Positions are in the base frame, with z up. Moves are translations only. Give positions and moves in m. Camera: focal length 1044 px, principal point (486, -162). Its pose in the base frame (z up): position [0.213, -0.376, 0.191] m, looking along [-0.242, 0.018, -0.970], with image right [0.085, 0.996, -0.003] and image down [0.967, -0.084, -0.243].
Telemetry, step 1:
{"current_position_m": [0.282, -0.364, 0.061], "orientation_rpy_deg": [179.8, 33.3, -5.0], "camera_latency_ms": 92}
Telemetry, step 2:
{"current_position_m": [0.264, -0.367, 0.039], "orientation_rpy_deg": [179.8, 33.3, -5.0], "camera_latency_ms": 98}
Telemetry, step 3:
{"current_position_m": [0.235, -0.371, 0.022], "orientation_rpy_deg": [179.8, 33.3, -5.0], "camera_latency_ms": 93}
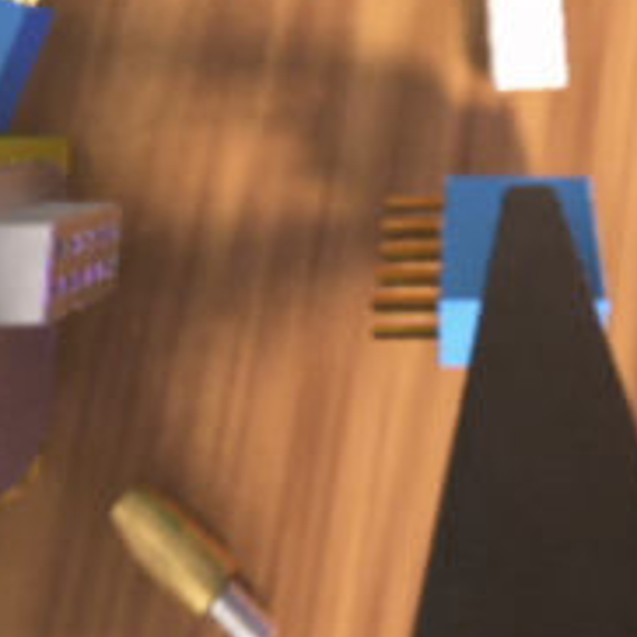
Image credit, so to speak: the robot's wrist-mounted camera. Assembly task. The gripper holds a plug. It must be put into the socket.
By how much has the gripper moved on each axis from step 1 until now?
[-0.047, -0.007, -0.039]

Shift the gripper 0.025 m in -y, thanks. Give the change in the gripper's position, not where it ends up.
[0.000, -0.025, 0.000]
